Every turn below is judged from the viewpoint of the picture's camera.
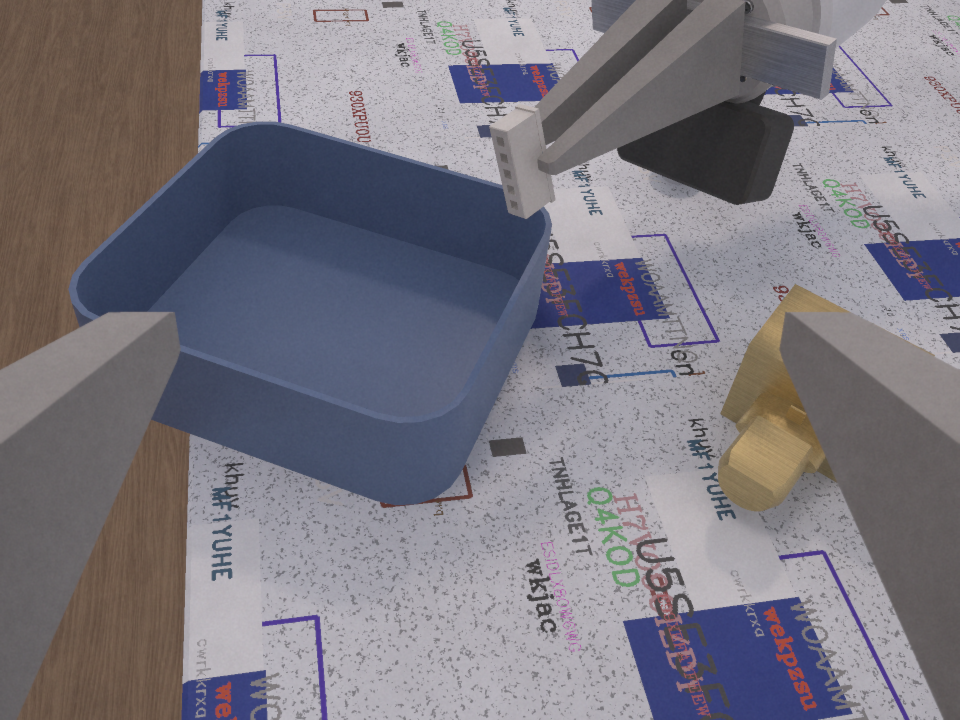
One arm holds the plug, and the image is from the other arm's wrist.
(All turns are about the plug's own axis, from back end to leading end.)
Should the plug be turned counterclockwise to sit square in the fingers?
no

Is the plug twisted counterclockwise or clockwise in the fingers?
counterclockwise
